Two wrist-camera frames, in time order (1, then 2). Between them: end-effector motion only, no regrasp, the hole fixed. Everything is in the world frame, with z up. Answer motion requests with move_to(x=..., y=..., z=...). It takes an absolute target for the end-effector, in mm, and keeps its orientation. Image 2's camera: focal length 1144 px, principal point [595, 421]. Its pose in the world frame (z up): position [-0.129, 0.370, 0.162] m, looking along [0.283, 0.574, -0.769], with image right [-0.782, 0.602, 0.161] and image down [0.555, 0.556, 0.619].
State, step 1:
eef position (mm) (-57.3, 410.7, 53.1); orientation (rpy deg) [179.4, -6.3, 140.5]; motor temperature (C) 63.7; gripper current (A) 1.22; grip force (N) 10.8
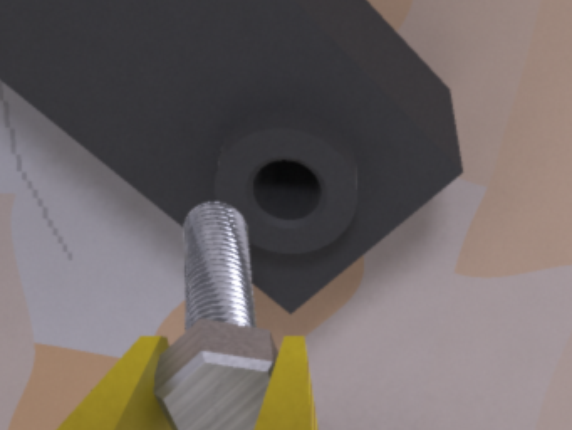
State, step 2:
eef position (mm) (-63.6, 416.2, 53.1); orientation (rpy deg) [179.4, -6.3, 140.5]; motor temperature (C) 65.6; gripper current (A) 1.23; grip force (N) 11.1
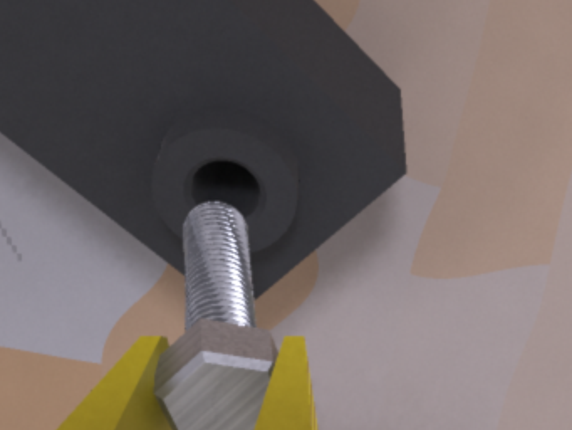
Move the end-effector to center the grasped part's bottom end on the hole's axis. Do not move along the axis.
move_to(x=-62.9, y=417.1, z=53.1)
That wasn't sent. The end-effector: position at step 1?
(-57.3, 410.7, 53.1)
